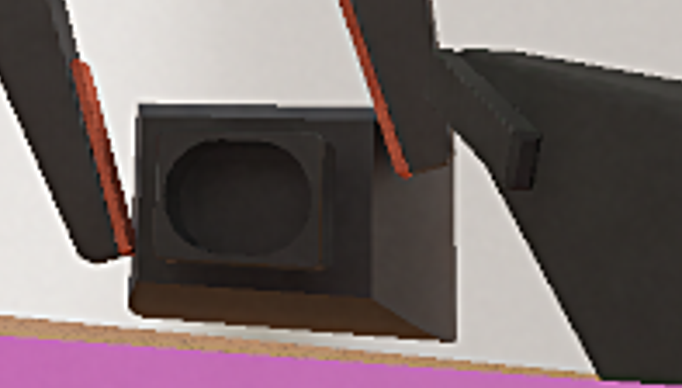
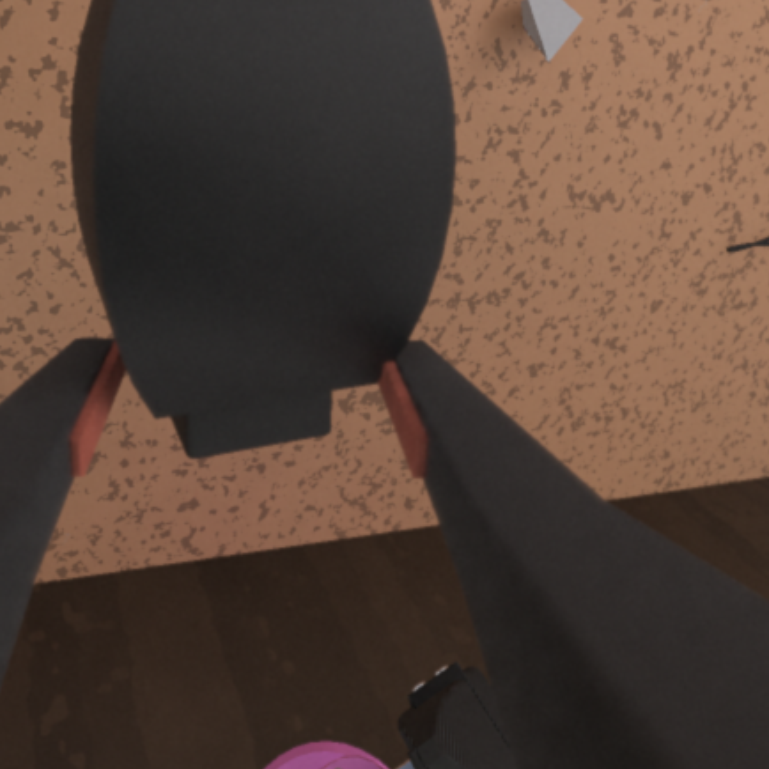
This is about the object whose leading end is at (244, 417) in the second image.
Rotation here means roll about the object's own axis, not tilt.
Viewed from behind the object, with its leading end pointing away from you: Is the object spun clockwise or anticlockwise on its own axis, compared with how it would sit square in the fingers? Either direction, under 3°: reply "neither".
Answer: Anticlockwise

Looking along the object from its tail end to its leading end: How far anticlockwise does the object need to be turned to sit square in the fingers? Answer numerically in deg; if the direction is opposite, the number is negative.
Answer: -18

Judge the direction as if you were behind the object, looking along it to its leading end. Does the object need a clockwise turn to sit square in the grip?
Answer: Yes
